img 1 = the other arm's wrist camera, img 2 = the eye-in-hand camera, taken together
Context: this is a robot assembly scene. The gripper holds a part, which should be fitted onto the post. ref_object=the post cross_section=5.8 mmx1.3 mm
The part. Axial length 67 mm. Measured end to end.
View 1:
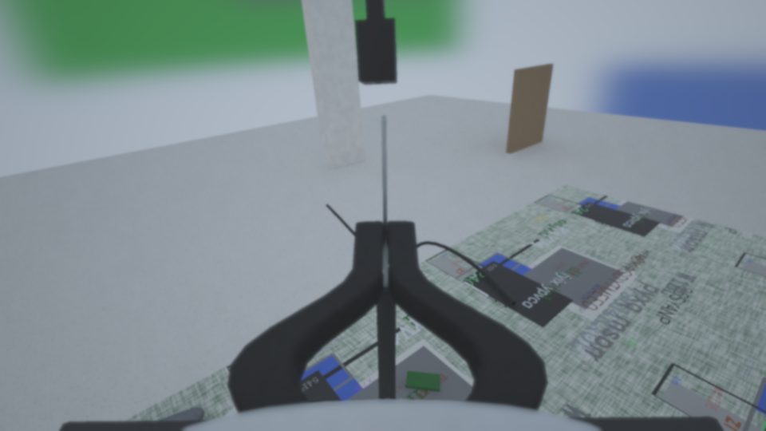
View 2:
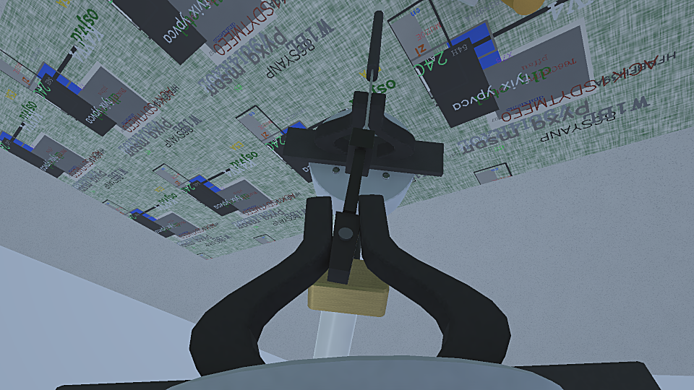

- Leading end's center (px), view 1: (379,82)
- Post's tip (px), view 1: (383,117)
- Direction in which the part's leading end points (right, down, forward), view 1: [0.04, 0.96, 0.29]
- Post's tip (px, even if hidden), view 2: (365,137)
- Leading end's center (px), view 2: (361,142)
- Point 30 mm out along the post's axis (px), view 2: (359,188)
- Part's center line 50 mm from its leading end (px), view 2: (346,229)
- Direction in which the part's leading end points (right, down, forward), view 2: [0.13, -0.66, 0.74]
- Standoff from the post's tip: 8.1 mm
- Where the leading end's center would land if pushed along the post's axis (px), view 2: (363,130)
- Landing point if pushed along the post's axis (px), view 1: (379,114)
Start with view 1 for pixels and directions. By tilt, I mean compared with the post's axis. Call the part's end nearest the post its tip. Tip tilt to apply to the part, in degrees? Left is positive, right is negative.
+2°
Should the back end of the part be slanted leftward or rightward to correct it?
It should be slanted rightward.
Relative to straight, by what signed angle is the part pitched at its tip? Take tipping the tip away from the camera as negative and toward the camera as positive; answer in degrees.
+9°
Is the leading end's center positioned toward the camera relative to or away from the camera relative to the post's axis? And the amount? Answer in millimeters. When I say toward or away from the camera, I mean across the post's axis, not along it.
Away, 4.1 mm
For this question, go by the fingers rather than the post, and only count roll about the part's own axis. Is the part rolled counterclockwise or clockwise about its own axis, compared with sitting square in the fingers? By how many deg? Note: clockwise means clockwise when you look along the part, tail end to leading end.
Clockwise, 8°
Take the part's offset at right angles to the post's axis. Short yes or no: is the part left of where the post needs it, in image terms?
Yes
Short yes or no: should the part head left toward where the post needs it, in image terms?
No
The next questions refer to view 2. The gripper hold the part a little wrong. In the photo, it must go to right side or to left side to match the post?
Right side
